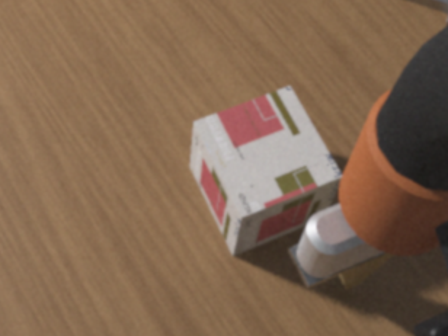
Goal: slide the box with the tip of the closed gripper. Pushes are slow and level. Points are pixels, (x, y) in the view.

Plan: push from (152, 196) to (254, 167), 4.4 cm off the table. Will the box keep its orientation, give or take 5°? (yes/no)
yes
